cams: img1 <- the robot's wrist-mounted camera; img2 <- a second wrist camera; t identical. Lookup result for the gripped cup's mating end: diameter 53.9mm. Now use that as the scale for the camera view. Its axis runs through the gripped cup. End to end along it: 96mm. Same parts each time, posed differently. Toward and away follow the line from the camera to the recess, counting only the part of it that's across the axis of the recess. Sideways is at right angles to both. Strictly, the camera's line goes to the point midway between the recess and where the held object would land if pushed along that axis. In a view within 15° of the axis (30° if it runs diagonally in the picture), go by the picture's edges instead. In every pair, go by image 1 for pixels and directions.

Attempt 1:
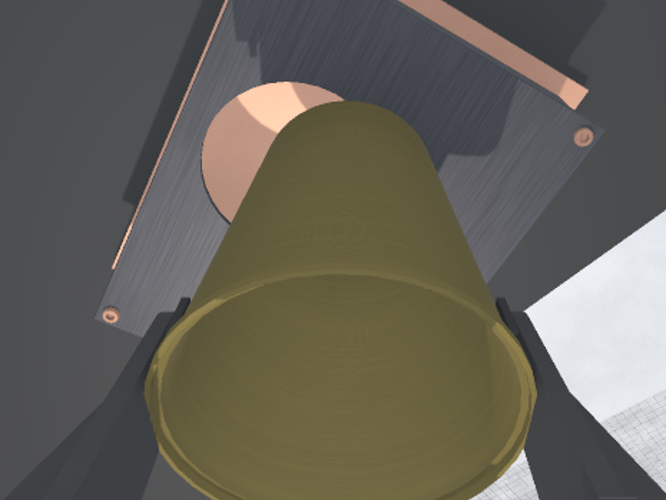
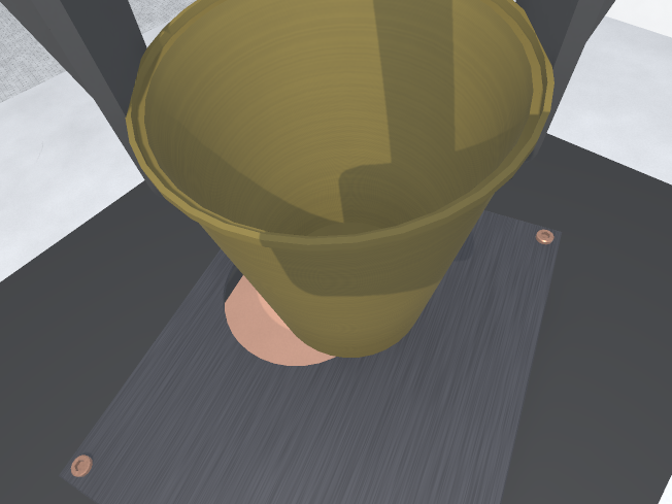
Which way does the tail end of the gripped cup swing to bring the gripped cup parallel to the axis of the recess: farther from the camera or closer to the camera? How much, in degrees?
Closer, 5°
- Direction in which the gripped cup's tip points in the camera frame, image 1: [-0.02, -0.55, 0.84]
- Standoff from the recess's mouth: 2.6 mm

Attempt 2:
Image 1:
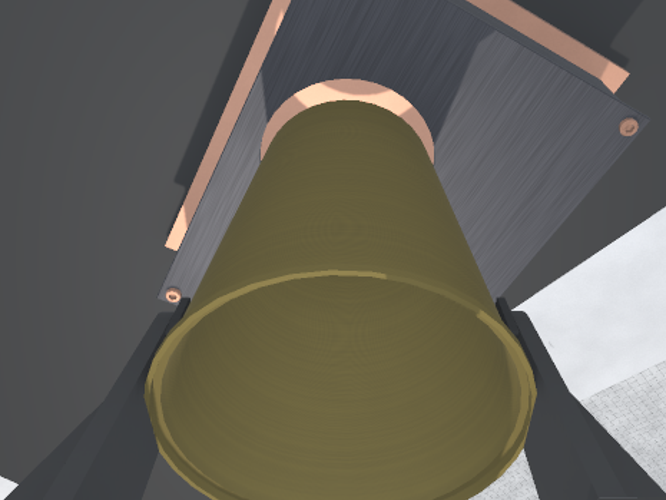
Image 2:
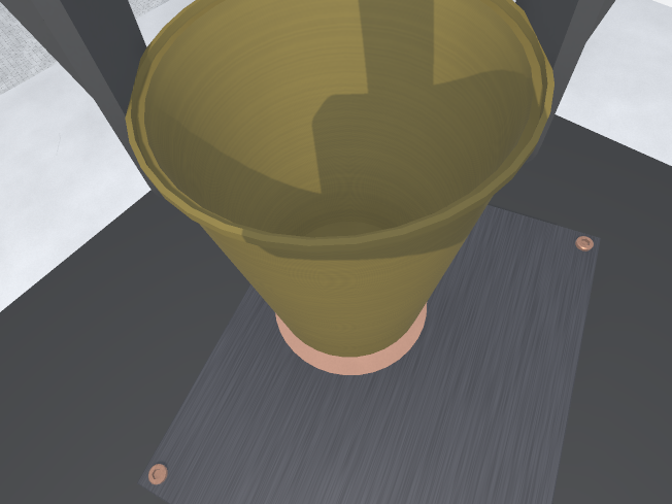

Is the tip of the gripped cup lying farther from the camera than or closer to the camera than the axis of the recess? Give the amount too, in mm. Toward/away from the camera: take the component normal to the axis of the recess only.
Closer, 0.5 mm

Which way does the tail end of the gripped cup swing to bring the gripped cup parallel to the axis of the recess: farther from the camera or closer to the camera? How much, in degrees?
0°
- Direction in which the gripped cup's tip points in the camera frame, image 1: [-0.02, -0.55, 0.83]
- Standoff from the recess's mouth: 11.9 mm

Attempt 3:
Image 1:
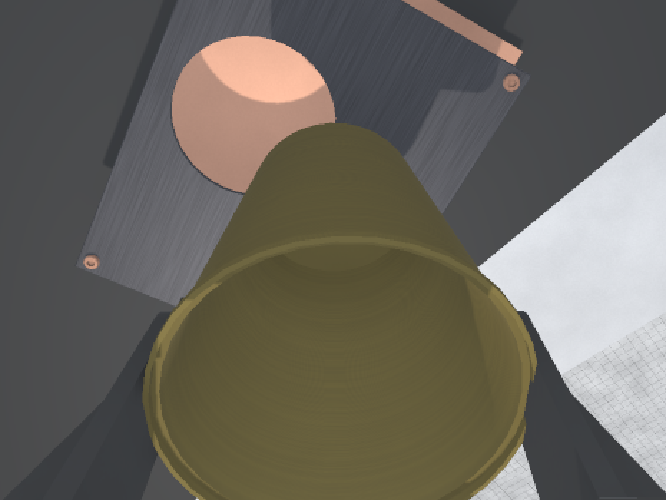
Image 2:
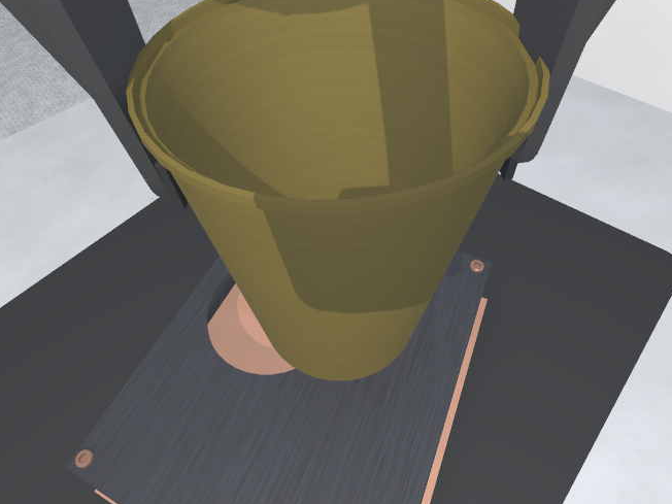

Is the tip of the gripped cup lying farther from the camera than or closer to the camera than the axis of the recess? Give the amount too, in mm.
Farther, 10.5 mm

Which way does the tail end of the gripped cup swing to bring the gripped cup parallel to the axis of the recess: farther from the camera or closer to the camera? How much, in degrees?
0°
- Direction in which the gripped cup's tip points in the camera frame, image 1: [-0.07, -0.45, 0.89]
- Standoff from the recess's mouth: 32.0 mm

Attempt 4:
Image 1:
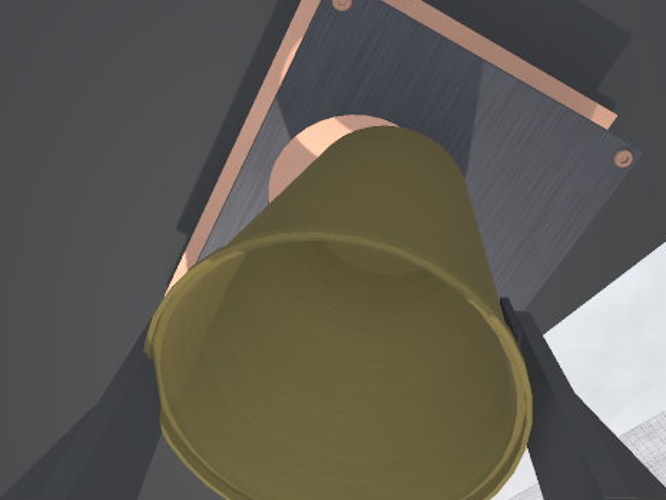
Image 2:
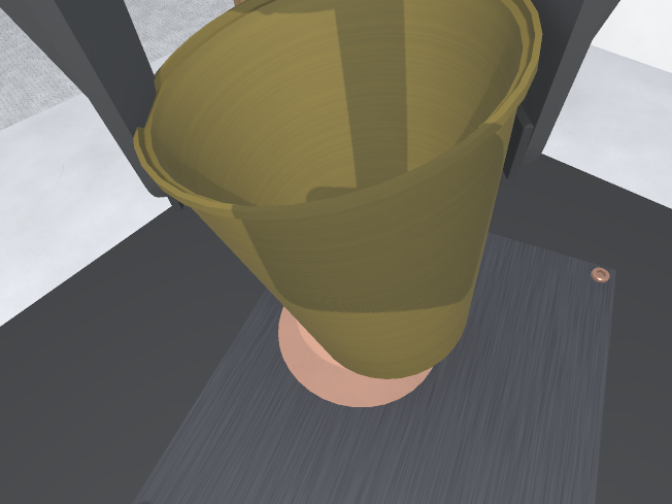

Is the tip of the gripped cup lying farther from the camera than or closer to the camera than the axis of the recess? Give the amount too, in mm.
Closer, 0.7 mm
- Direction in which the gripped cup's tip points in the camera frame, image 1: [0.13, -0.43, 0.89]
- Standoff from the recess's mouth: 10.8 mm

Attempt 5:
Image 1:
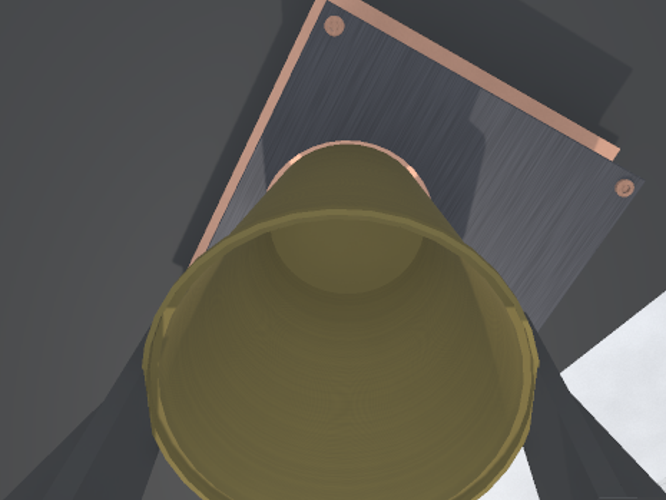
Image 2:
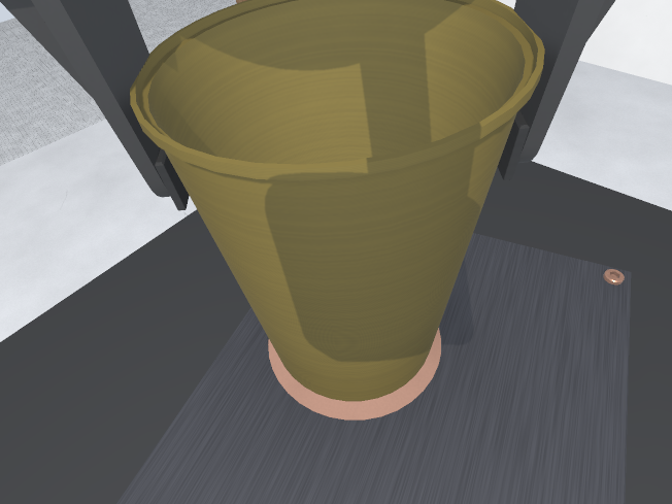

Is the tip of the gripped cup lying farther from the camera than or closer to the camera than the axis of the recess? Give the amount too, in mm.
Closer, 2.1 mm

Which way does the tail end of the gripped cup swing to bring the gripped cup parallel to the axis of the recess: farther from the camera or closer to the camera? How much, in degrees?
0°
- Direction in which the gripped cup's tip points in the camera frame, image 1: [-0.02, -0.34, 0.94]
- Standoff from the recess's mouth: 2.1 mm

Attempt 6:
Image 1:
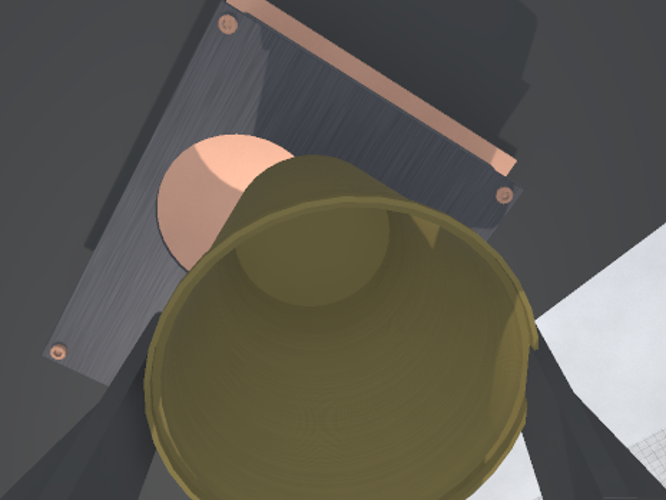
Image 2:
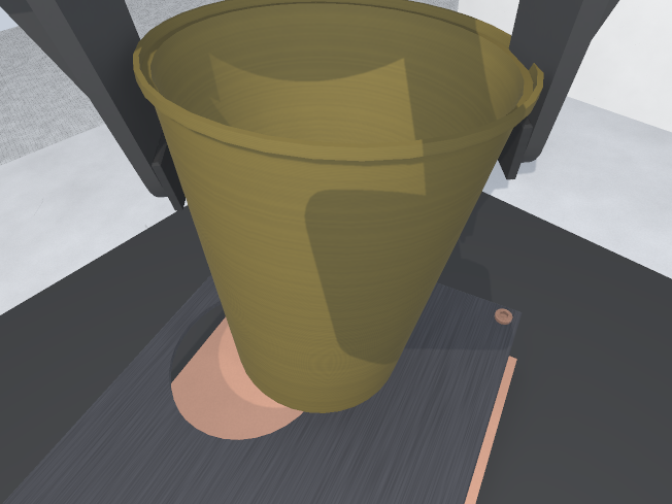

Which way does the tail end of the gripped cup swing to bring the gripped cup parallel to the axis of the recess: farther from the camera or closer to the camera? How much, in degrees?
Farther, 5°
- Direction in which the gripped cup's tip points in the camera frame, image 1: [-0.16, -0.29, 0.94]
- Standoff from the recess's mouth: 13.0 mm
